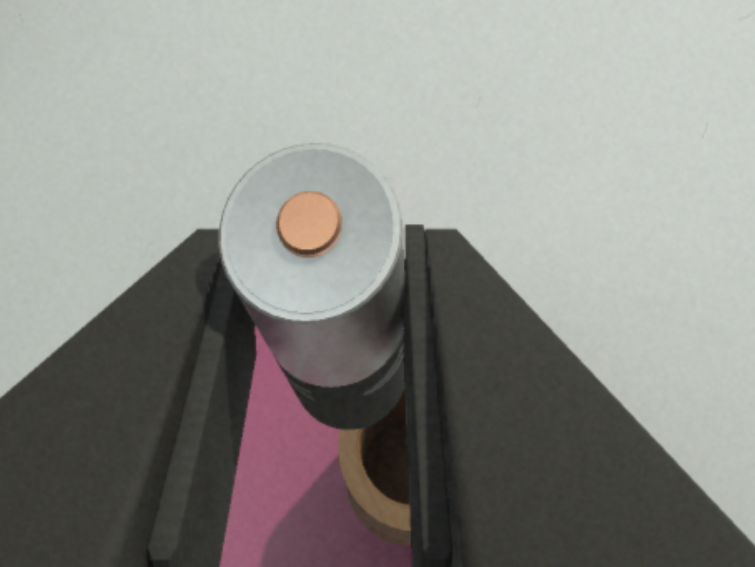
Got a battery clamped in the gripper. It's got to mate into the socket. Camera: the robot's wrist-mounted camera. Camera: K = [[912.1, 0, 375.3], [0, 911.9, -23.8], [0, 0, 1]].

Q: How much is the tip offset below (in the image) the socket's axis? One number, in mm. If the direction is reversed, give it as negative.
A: -3

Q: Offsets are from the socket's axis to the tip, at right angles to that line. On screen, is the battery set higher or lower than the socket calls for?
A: higher

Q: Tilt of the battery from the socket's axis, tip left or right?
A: Right

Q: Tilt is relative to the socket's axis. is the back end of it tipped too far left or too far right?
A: left

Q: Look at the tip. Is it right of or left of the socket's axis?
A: Left

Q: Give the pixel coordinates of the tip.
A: (349, 366)

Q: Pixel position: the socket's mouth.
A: (412, 444)

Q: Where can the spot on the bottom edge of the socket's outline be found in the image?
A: (413, 504)

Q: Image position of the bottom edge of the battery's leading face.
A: (348, 430)

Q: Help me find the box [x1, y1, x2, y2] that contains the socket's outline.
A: [360, 387, 465, 504]

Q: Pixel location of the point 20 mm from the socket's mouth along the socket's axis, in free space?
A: (417, 422)

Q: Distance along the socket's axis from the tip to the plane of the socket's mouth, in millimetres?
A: Can't tell exactly when looking along the axis: about 36 to 53 mm. A look from the side would help.

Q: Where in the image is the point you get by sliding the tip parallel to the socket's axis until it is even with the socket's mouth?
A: (355, 421)
